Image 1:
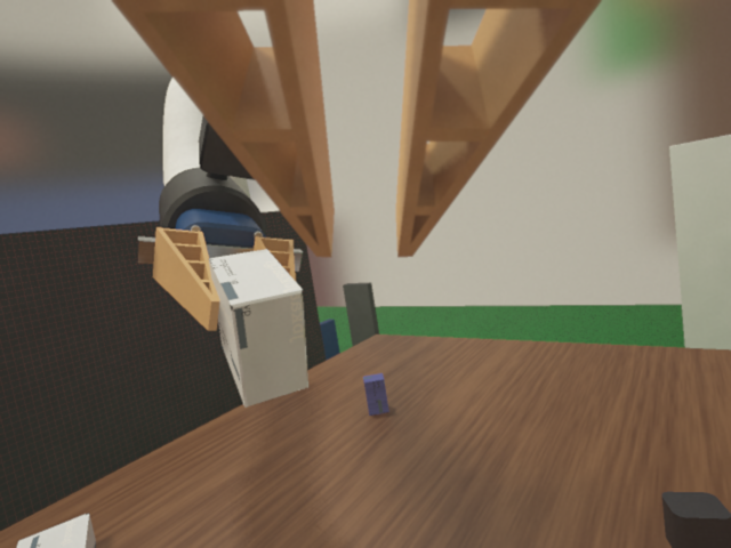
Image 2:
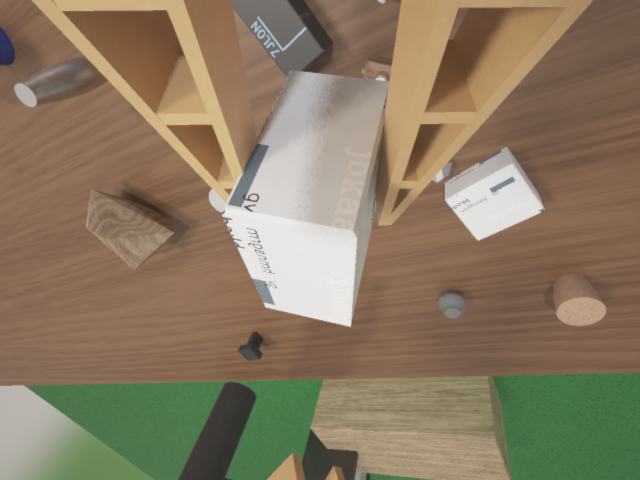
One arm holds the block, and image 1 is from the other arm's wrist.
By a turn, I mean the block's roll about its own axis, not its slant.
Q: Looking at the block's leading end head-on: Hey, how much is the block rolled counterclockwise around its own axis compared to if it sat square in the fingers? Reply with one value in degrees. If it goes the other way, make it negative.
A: 14
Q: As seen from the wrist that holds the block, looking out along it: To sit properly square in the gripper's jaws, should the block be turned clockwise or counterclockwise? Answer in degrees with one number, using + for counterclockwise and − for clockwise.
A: 14
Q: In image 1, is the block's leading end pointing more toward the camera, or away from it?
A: toward
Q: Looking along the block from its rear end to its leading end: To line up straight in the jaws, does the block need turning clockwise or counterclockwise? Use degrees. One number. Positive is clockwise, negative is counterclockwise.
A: -14
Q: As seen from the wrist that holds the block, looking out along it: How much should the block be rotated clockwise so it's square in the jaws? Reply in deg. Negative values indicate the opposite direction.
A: -14
